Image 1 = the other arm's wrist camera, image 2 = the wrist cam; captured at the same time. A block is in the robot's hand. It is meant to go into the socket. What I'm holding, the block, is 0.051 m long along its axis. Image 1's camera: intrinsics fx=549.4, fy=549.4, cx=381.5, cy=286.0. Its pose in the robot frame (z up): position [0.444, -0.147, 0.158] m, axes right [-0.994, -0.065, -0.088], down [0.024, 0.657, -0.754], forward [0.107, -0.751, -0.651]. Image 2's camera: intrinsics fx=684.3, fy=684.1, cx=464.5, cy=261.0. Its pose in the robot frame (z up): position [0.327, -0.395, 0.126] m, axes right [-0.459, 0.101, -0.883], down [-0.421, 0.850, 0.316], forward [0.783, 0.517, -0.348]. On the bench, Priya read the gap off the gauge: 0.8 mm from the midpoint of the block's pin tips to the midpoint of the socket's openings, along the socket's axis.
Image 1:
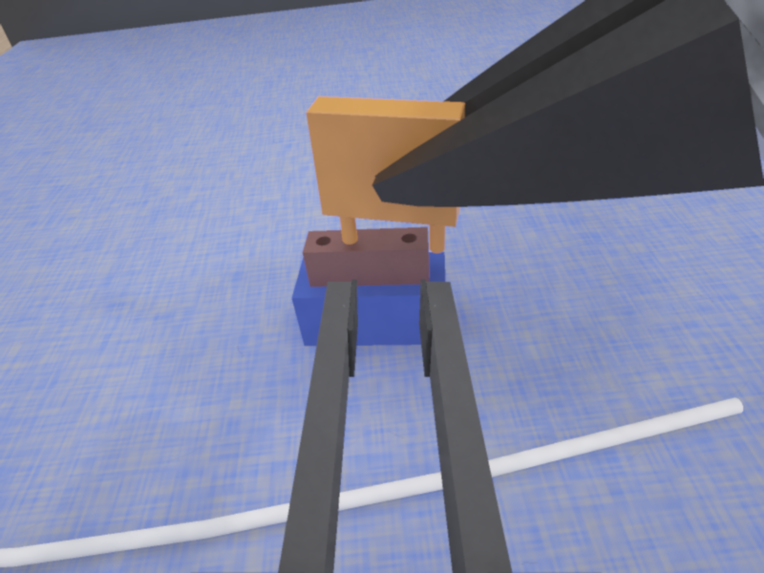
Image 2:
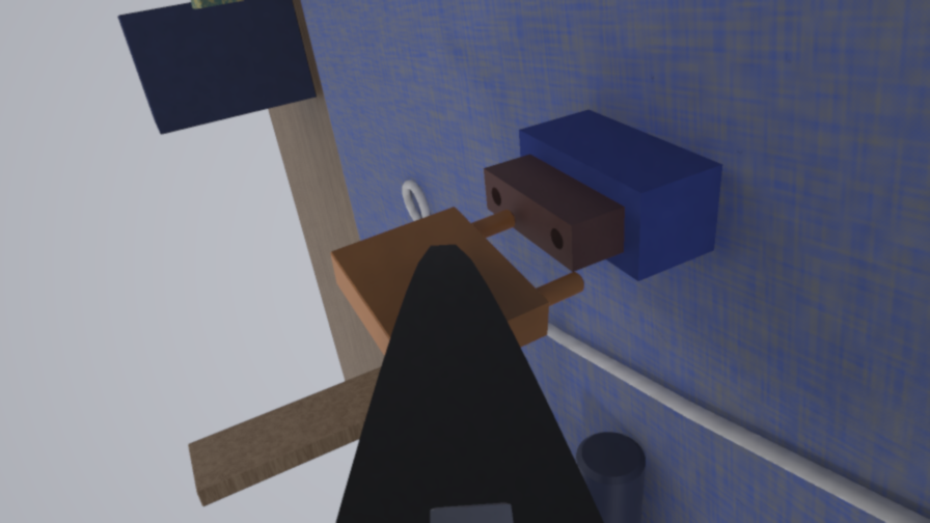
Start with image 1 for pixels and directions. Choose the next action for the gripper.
Turn the block 10 deg anticlockwise, as seen from its rear end. Shift the block 9 mm to the left and 6 mm away from the viewer. Then push it straight in.
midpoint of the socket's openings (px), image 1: (365, 239)
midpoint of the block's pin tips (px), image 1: (392, 245)
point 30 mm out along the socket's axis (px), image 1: (356, 165)
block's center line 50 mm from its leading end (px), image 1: (385, 109)
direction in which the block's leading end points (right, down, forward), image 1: [0.06, 0.74, 0.67]
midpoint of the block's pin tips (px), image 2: (543, 247)
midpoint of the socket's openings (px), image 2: (524, 216)
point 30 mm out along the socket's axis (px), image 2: (425, 250)
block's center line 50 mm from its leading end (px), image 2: (370, 318)
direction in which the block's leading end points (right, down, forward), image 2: [0.87, -0.35, 0.36]
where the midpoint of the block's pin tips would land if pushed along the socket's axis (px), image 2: (545, 246)
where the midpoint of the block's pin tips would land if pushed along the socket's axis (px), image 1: (393, 246)
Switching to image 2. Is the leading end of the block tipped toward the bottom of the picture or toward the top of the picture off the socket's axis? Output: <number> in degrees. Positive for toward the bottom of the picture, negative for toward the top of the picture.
-2
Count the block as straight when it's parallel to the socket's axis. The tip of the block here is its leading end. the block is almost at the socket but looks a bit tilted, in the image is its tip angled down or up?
its tip is angled up.
